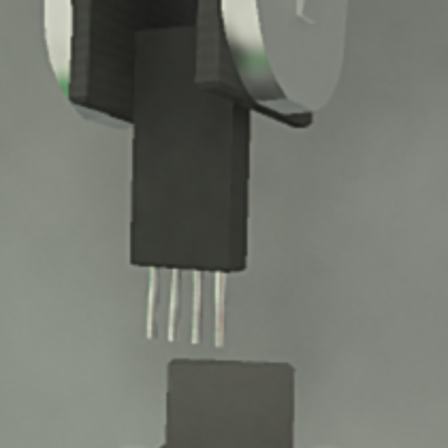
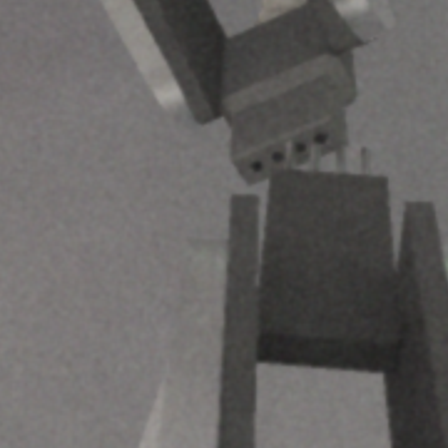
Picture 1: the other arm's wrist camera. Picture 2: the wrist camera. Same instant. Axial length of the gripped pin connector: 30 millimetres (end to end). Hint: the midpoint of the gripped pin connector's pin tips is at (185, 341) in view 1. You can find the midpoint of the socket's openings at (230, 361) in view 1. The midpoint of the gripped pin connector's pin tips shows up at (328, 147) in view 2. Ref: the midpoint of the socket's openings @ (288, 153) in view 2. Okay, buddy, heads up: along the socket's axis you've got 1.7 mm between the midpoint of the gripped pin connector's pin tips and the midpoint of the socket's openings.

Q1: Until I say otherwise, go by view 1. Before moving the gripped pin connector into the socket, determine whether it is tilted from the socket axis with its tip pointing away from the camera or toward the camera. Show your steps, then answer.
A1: Tip at (185, 341)
30 mm back along its center line: (193, 32)
If it were straight, that would be at (194, 40)
The difference has a component of 10.5 px toward the camera
At about 2.93 px/mm, that's 10.5 / 2.93 = 3.6 mm
Its back end leans asin(3.6 / 30) = 7° that way, so its tip points away from the camera
So: away
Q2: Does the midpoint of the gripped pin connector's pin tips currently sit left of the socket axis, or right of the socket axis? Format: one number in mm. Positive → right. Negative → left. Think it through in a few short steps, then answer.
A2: Tip at (185, 341), socket at (230, 361)
Gap along the axis ≈ 1.7 mm
Pushed straight in, it lands at (184, 359)
Its miss has a component of 46.4 px left
Scale that way ≈ 10.33 px/mm
Offset = 46.4 / 10.33 = 4.5 mm
So: -4.5
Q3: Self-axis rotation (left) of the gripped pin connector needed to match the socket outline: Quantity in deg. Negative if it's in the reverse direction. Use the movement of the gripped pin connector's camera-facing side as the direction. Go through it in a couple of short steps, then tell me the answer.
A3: Across its tip, its midline runs from (148, 337) to (223, 346)
Matched to the socket, that would run from (141, 340) to (228, 343)
So it's rolled about 30° left
So: -30
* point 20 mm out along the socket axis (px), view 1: (236, 157)
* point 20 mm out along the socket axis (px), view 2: (291, 292)
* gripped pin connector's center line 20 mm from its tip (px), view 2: (326, 268)
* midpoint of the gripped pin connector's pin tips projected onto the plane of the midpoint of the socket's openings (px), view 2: (327, 137)
